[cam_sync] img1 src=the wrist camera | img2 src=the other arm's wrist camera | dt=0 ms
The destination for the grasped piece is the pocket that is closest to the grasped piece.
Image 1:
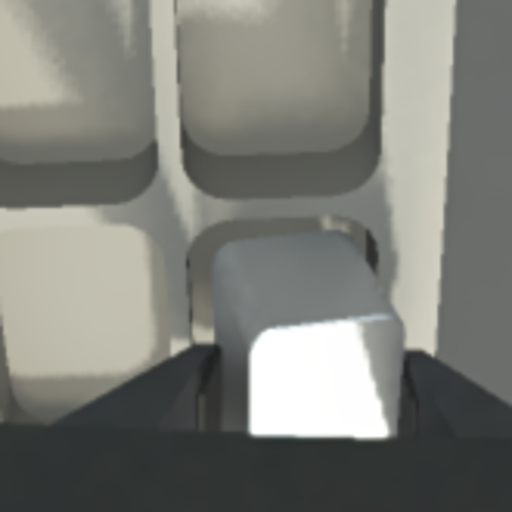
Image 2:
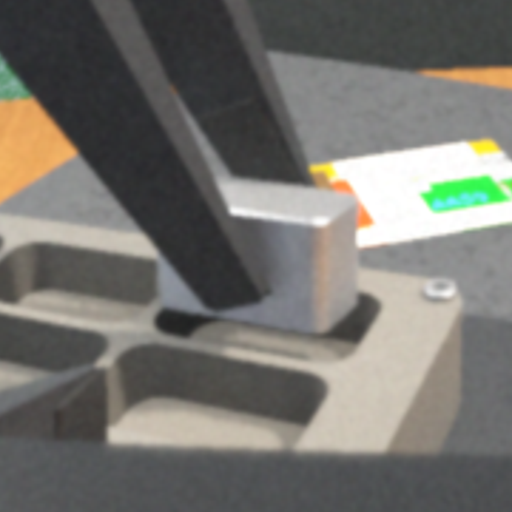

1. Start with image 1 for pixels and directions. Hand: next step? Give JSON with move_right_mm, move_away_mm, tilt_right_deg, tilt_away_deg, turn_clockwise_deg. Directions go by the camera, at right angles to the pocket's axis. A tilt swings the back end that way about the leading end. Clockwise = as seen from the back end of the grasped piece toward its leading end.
{"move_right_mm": 0.1, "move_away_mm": 1.9, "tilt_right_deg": -10, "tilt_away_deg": -1, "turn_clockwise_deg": -1}
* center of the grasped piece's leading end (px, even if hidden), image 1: (282, 347)
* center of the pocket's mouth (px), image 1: (283, 349)
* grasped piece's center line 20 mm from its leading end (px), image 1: (319, 429)
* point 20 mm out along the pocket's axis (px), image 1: (293, 433)
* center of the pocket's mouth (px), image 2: (267, 313)
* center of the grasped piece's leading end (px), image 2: (257, 303)
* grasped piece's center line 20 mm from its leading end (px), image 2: (256, 210)
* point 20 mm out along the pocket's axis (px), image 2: (259, 227)
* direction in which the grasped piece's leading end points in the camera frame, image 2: [-0.02, 0.93, 0.38]
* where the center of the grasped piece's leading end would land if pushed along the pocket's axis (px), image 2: (258, 312)
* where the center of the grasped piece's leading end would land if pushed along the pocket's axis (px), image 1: (282, 338)
